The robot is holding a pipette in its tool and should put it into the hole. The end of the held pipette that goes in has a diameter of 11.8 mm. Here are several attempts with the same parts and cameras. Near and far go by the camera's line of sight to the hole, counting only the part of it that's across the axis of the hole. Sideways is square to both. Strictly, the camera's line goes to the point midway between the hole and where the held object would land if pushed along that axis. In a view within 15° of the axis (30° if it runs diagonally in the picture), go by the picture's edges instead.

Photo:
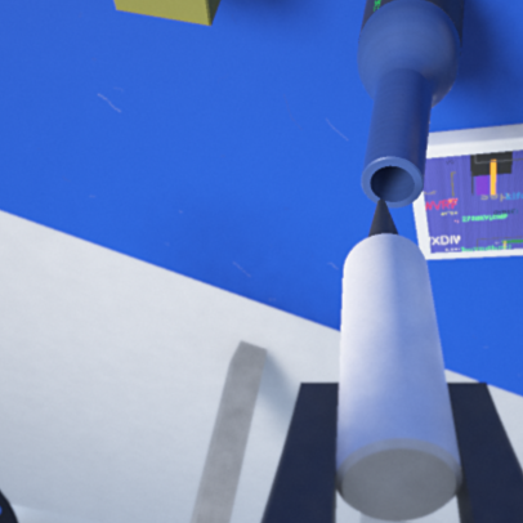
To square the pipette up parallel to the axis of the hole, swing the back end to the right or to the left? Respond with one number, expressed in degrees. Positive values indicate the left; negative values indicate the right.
+5
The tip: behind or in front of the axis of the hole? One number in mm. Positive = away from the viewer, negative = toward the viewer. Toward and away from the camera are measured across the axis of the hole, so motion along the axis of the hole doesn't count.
-2.2
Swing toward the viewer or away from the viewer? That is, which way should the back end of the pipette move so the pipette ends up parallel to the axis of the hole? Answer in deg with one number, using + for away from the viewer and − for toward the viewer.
+21

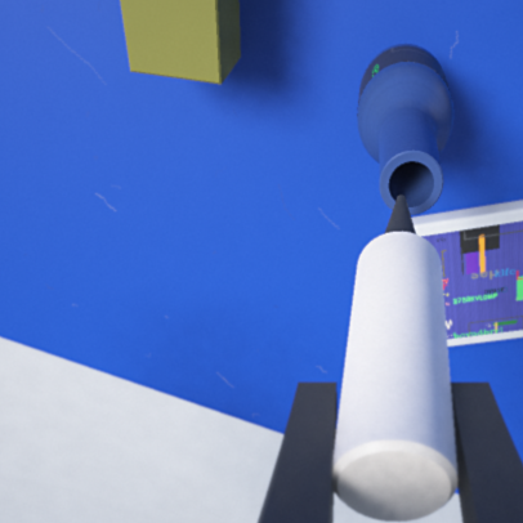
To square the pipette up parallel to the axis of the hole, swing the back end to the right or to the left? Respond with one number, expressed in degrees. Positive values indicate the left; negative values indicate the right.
-2
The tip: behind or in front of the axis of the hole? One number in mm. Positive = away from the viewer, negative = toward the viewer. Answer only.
+0.8
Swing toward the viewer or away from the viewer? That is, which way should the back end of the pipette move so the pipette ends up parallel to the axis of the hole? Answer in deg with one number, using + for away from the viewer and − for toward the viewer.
0

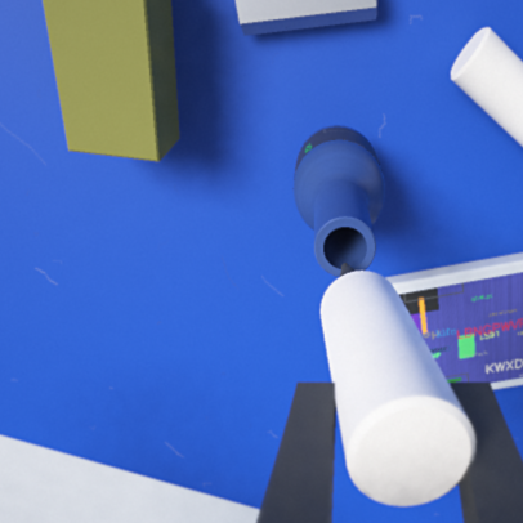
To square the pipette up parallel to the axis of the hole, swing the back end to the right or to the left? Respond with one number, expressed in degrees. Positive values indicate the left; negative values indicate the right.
+4
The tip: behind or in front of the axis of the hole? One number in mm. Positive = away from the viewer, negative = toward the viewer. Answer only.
+5.0
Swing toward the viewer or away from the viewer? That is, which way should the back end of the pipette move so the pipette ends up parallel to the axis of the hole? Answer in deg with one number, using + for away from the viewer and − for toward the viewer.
+7

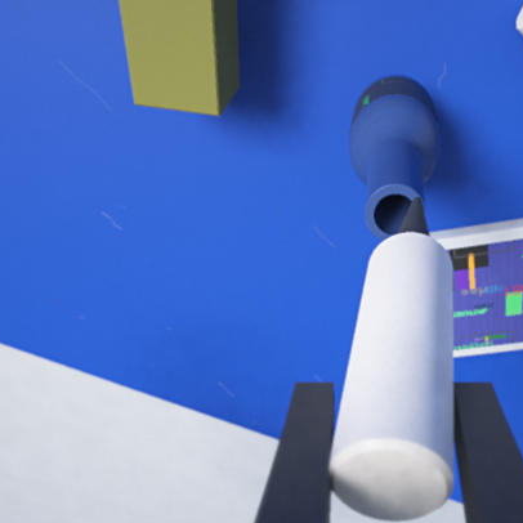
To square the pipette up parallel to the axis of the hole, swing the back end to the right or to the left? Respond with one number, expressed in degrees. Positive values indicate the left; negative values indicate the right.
-4
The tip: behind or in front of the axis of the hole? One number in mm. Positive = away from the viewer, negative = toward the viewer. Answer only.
-8.1
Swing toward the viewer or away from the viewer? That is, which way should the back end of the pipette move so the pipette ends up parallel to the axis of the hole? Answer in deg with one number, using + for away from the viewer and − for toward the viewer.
0

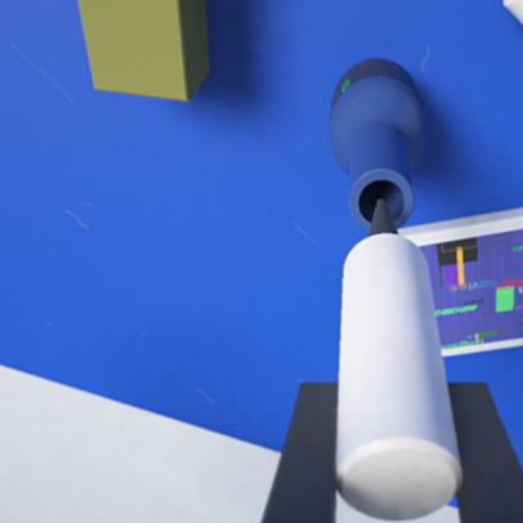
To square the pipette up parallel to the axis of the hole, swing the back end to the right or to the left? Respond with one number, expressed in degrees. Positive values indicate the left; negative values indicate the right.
0
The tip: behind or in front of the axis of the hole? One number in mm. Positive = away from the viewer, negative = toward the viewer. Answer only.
0.0
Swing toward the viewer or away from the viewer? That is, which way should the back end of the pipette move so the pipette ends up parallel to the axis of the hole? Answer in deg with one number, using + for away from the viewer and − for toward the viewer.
0

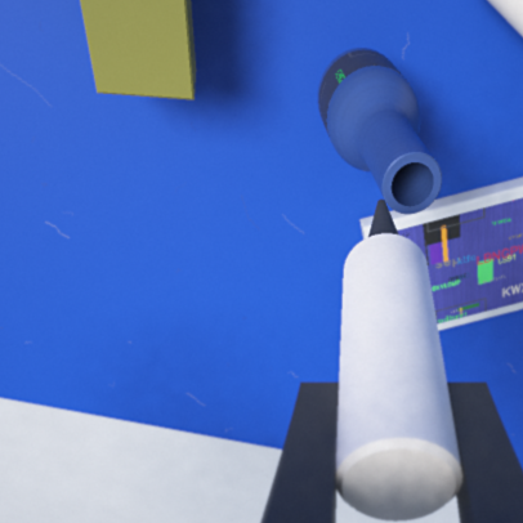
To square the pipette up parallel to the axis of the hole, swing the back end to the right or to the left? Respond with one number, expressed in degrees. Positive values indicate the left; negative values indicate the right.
-9
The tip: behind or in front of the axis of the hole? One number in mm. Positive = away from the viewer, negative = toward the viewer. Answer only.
-6.0
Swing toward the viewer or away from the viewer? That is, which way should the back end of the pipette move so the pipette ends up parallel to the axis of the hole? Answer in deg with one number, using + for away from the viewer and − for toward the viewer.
+6
